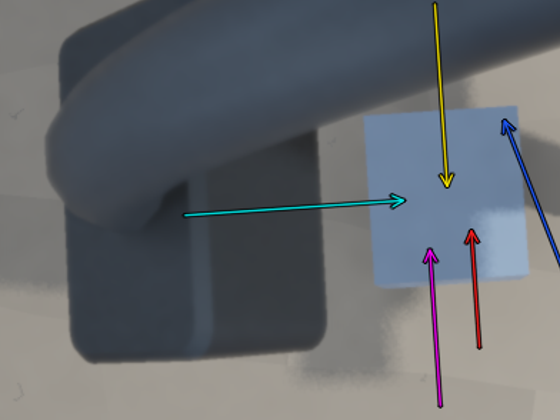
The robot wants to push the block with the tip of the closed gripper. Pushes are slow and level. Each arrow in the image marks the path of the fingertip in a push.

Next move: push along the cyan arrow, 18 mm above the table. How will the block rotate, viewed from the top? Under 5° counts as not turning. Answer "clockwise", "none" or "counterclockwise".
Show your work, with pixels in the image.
The push goes from (184, 215) to (403, 200).
In the image, it goes mostly right.
The center of mass is at (446, 202).
The push's line passes through the center of mass.
Pushing right, through the center of mass, slides it with almost no turn.
Answer: none
